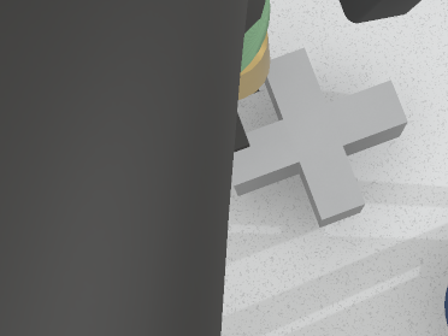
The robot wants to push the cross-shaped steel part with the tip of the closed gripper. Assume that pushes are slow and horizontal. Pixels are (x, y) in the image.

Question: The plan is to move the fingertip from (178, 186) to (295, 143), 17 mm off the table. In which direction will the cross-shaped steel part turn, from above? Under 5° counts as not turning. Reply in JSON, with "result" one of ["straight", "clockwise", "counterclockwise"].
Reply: {"result": "straight"}

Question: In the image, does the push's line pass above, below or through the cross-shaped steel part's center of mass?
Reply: Through it

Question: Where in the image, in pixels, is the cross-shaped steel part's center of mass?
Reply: (312, 139)

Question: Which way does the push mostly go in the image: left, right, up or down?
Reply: right
